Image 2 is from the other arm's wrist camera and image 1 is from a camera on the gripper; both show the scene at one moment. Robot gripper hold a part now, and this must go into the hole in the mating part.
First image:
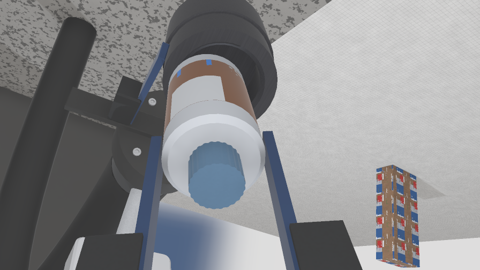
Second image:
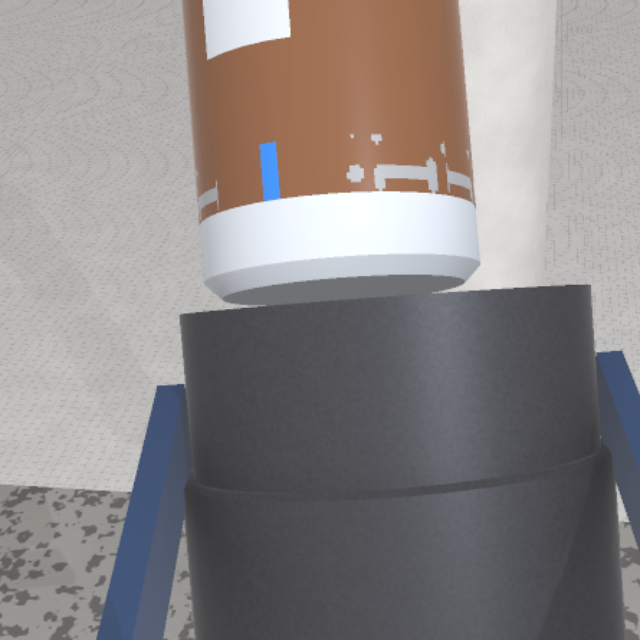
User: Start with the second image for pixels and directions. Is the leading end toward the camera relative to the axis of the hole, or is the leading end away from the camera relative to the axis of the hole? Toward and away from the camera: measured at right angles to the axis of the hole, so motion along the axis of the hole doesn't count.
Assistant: Toward
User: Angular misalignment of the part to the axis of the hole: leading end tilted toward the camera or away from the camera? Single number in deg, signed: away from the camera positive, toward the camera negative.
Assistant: -5
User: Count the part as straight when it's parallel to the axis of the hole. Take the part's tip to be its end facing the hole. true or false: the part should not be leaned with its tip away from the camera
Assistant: false
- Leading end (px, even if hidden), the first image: [206, 89]
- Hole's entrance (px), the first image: [220, 84]
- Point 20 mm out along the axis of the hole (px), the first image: [222, 107]
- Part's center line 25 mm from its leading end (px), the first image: [209, 115]
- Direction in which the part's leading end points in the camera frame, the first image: [-0.12, -0.51, 0.85]
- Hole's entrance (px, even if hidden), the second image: [386, 300]
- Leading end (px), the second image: [345, 291]
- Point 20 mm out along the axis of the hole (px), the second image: [374, 140]
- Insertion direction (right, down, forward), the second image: [0.07, 1.00, 0.06]
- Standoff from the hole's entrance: 1.3 mm
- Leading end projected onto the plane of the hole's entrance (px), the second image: [346, 302]
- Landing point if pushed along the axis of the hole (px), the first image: [206, 87]
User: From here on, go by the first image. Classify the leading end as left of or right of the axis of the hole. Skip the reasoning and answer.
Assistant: Left
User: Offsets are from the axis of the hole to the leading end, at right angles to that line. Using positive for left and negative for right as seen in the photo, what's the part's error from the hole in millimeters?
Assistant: +6.2 mm
